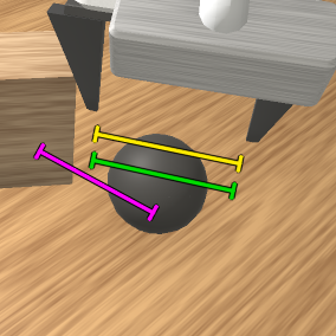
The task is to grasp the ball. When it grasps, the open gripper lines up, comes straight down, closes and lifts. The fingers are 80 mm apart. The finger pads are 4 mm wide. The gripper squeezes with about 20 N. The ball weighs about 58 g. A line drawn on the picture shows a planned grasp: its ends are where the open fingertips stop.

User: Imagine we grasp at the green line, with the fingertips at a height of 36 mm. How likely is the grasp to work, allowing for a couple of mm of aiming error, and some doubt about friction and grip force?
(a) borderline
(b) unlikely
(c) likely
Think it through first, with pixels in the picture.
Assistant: Open fingertips: (93, 160) and (233, 190)
Way in: clear.
The fingers overlap it by 21 mm from their tips.
Width at the pads: 54 mm
Once gripped, the pads press on it about 10° from head-on.
Weight: about 58 g
Center of mass: (156, 183), 2 mm horizontally from the middle of where it's gripped
The pads can hold that.
Answer: c
